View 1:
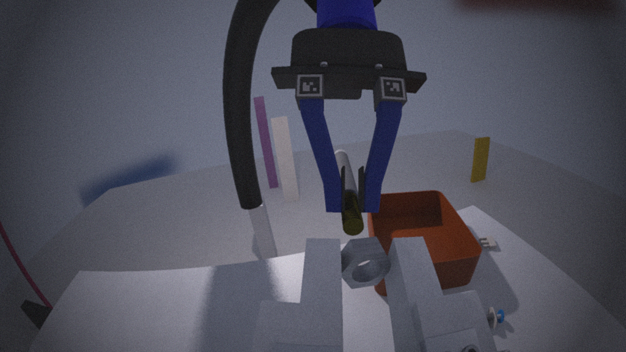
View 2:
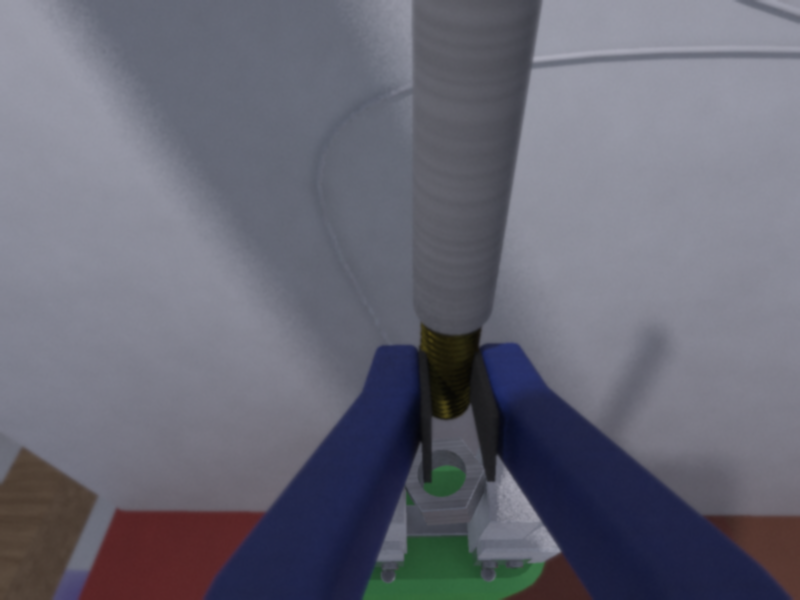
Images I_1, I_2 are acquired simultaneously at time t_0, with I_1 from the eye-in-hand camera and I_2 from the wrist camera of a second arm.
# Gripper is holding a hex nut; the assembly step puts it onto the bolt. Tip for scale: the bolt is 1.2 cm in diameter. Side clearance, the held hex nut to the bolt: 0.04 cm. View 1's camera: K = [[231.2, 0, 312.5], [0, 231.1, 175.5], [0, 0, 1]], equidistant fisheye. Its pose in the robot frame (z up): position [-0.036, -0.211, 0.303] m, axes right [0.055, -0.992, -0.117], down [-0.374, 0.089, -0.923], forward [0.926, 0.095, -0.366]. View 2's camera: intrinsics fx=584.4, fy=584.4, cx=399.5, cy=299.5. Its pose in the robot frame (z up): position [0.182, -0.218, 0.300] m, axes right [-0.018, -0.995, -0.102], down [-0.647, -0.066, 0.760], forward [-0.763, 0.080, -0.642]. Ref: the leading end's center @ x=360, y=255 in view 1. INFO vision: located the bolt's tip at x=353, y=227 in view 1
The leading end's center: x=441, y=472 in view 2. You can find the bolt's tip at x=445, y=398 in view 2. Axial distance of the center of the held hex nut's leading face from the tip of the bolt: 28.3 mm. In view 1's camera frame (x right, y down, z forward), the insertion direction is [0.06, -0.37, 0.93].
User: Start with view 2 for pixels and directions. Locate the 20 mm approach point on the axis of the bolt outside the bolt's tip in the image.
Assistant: x=442, y=439

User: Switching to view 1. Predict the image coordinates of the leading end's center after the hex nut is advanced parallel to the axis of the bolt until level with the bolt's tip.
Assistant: x=354, y=219

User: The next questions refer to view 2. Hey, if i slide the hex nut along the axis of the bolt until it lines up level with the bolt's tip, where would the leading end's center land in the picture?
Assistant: x=446, y=418

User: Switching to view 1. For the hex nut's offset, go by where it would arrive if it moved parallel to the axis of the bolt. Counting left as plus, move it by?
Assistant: 1.1 mm

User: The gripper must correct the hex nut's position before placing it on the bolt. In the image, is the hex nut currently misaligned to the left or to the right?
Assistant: To the right

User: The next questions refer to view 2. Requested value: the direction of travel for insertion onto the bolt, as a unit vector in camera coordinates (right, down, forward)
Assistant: [-0.02, -0.65, -0.76]

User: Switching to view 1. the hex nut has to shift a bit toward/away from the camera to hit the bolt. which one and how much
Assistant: away, 5.0 mm

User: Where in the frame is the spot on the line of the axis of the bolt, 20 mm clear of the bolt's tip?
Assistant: x=357, y=251

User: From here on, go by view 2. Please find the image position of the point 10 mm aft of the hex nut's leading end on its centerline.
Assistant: x=446, y=487

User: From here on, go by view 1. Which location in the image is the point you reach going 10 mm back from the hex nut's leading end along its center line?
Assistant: x=367, y=271

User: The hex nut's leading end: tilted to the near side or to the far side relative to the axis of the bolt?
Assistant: Near side

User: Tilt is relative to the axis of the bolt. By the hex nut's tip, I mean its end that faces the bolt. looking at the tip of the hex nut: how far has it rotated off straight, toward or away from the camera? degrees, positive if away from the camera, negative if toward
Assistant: -3°
